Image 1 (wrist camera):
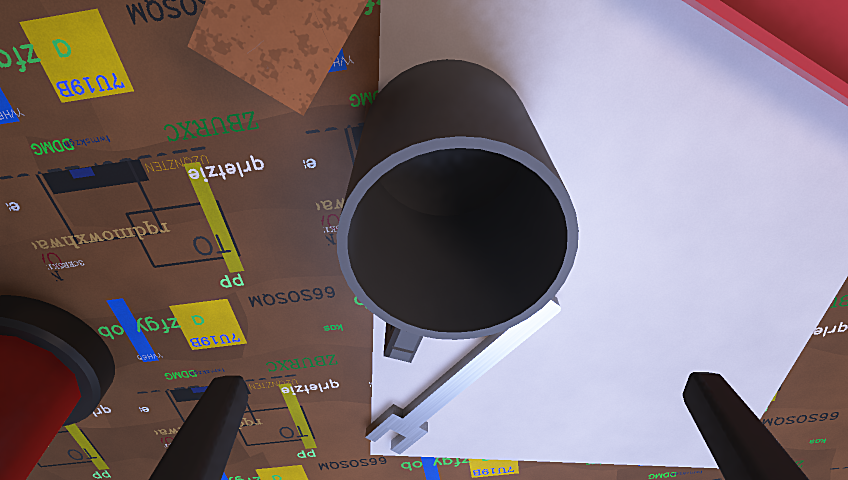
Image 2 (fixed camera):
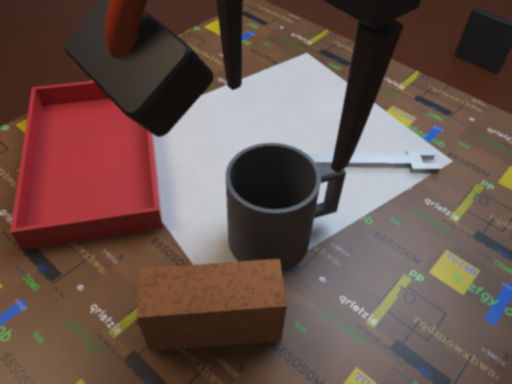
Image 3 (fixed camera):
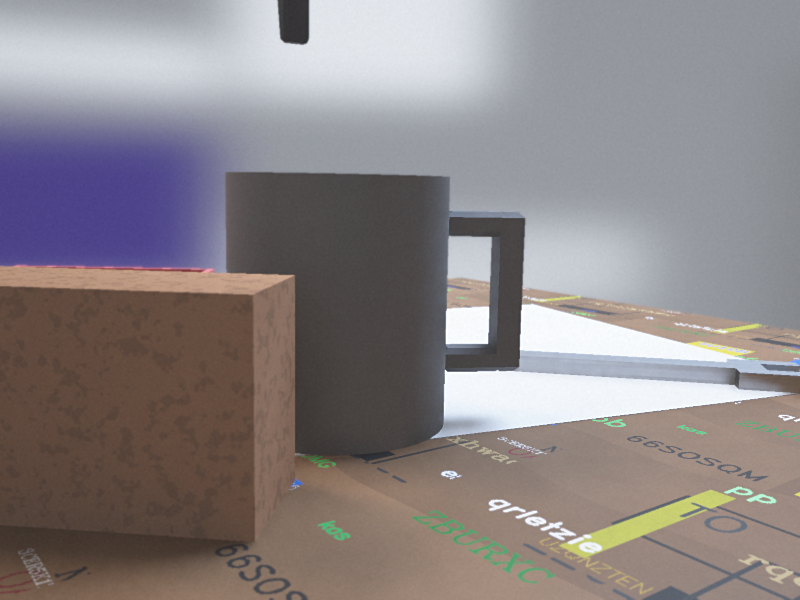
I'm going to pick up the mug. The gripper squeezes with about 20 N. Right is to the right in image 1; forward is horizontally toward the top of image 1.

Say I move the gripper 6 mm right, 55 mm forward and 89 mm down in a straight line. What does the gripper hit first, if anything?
The box
